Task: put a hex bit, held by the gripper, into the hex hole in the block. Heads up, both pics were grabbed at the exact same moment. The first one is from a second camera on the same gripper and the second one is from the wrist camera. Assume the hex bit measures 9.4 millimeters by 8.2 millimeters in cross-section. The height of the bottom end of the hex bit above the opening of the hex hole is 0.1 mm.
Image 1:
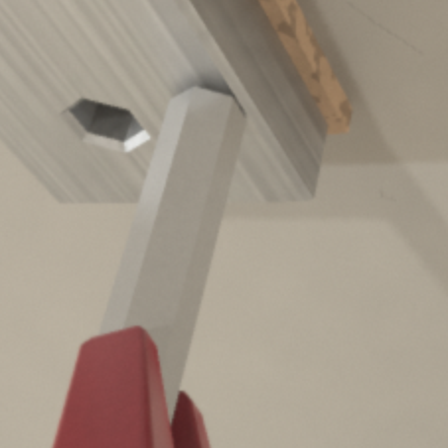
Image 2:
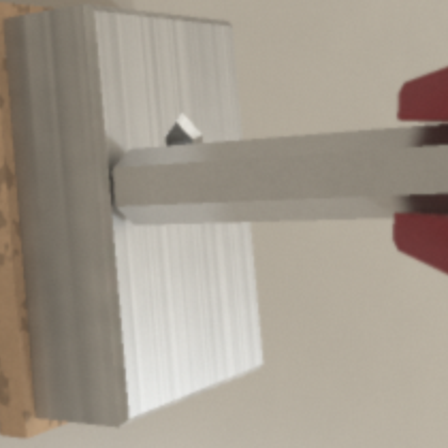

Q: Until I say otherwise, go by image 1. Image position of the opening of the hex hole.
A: (104, 126)

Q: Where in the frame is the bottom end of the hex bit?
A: (209, 106)

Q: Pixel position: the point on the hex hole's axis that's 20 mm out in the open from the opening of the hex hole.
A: (56, 264)

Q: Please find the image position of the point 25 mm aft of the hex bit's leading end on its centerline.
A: (155, 298)

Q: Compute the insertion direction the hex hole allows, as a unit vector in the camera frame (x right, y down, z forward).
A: [0.26, -0.79, 0.56]

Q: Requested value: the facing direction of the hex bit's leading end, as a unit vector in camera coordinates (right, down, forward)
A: [0.26, -0.79, 0.56]

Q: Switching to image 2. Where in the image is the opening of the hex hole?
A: (186, 158)

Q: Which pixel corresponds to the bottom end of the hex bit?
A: (127, 187)

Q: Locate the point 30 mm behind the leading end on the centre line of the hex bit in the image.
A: (385, 173)

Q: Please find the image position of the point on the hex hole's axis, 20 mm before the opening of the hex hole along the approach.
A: (339, 147)

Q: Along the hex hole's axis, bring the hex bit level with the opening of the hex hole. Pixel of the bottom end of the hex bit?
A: (126, 187)

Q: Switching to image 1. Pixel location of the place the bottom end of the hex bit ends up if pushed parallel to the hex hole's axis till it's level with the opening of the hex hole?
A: (209, 105)

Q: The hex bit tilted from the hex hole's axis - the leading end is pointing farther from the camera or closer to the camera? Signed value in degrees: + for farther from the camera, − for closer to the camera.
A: 0

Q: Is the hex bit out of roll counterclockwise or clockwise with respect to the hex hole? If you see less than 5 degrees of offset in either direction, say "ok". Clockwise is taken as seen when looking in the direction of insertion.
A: ok

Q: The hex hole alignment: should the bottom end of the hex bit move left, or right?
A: left

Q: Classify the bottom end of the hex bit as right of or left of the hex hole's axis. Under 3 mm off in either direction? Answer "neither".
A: right

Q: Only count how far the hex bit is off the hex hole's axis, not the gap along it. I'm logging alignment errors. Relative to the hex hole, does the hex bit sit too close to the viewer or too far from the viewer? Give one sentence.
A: It sits too close to the viewer.

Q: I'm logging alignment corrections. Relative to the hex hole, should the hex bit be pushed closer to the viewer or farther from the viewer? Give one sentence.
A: It should be pushed farther from the viewer.
